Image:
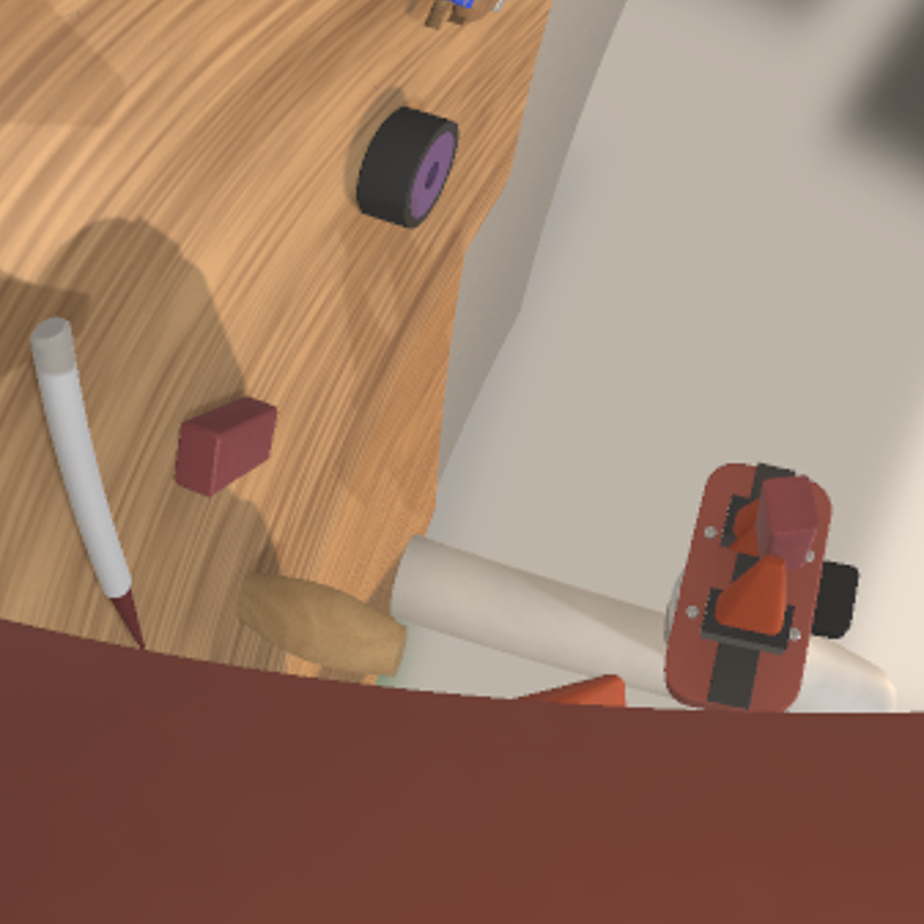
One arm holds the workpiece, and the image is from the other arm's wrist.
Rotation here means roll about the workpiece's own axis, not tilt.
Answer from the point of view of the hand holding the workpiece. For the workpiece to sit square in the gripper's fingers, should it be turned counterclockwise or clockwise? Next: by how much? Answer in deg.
20° counterclockwise
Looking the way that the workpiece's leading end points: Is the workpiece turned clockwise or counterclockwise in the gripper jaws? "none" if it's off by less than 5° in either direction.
clockwise
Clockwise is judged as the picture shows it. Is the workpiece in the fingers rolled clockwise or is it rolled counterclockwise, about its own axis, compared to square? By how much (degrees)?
20° counterclockwise
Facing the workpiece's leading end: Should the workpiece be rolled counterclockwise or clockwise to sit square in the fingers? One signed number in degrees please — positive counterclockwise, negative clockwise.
-20
